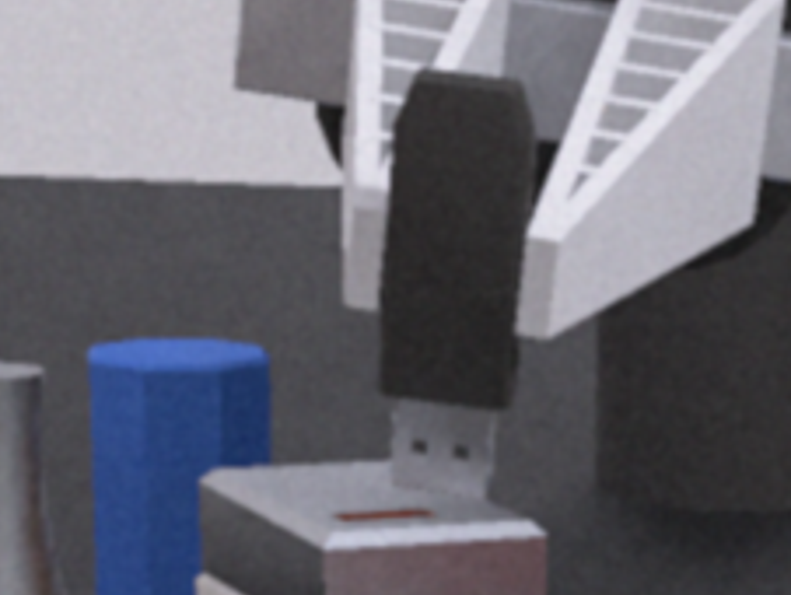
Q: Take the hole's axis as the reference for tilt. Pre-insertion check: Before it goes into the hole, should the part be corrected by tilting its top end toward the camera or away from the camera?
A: Its top end should be tilted 12° away from the camera.
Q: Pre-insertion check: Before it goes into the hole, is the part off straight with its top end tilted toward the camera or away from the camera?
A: Its top end is tilted 12° toward the camera.
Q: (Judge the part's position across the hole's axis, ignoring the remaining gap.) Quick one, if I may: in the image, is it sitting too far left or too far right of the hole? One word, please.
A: right
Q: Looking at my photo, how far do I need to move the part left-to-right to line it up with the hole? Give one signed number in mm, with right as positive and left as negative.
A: -7.0 mm
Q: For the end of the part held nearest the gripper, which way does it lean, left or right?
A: right
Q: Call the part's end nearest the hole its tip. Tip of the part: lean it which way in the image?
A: Right
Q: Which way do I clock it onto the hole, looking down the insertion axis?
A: Counterclockwise
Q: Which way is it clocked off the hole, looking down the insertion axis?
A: Clockwise
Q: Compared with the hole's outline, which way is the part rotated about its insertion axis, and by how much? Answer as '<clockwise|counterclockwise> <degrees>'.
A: clockwise 30
